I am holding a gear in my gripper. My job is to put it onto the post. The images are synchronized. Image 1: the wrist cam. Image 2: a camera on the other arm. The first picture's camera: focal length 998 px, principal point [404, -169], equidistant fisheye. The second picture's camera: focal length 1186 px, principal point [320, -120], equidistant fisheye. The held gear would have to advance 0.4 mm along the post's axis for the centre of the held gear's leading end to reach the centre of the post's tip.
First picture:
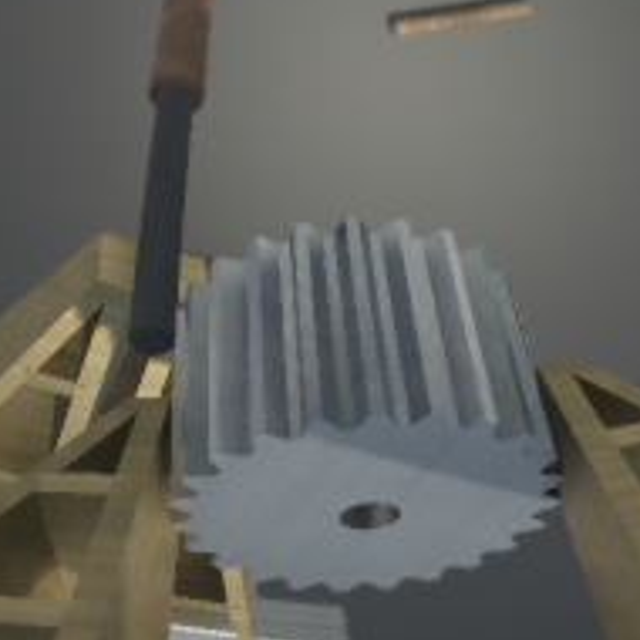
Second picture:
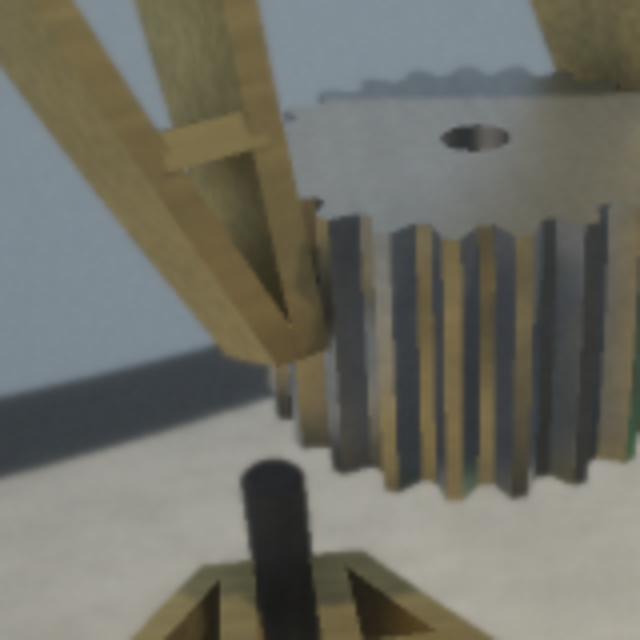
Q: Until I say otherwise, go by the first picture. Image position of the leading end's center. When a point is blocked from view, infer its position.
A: [347, 333]
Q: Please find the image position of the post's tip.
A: [150, 345]
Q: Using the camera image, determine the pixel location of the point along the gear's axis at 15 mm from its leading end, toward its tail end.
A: [361, 449]
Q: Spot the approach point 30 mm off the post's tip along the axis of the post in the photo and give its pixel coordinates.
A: [134, 595]
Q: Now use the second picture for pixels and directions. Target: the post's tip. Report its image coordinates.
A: [272, 472]
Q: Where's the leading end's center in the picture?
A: [477, 373]
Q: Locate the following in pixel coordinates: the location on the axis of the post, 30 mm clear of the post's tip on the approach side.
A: [236, 126]
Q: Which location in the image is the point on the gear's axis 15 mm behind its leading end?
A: [476, 222]
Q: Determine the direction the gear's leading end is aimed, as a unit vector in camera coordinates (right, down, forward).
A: [0.06, 0.99, 0.16]
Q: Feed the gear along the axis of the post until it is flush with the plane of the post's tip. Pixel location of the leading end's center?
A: [477, 376]
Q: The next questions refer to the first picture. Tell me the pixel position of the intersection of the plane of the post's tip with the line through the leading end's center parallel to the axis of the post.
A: [347, 330]
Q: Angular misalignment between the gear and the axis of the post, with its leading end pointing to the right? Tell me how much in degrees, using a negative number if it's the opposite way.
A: -0.7
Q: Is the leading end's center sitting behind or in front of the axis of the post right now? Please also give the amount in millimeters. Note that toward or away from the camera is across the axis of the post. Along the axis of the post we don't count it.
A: 3.5 mm in front
